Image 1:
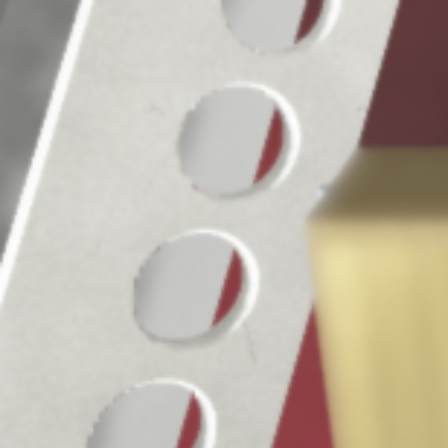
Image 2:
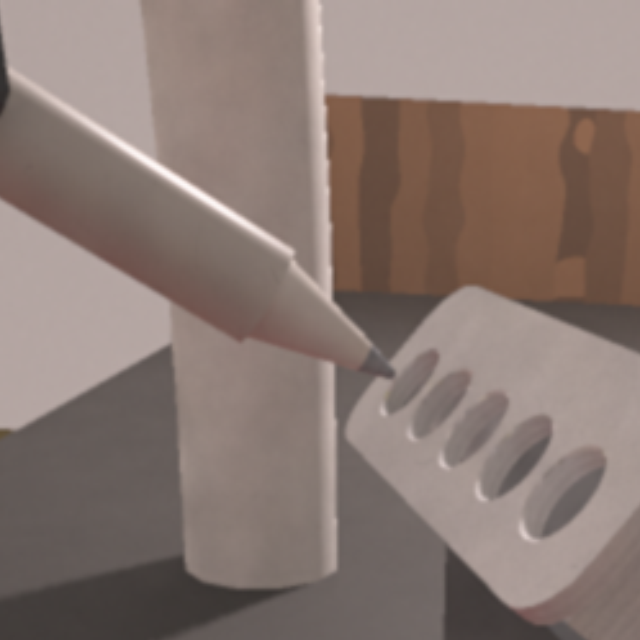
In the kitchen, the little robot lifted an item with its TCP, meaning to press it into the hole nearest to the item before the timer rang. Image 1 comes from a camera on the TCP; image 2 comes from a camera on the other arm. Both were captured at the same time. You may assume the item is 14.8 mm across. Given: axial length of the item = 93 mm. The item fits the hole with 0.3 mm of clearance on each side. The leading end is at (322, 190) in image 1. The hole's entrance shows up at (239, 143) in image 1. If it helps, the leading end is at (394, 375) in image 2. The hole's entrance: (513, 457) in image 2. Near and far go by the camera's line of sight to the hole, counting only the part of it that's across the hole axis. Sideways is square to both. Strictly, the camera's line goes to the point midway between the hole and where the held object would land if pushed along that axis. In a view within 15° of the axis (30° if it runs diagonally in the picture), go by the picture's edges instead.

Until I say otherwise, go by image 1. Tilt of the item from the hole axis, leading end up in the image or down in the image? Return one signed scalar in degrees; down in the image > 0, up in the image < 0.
-2.7
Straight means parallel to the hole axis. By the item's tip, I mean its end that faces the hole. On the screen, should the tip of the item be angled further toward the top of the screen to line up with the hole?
No
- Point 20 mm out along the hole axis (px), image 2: (419, 373)
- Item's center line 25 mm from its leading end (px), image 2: (241, 281)
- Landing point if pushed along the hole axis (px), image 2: (498, 467)
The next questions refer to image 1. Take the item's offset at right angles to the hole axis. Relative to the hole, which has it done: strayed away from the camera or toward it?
away
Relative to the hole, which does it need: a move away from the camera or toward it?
toward
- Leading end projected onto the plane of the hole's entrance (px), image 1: (254, 160)
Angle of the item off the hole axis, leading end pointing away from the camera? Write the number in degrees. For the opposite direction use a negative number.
-10.0
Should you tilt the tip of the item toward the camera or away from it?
away
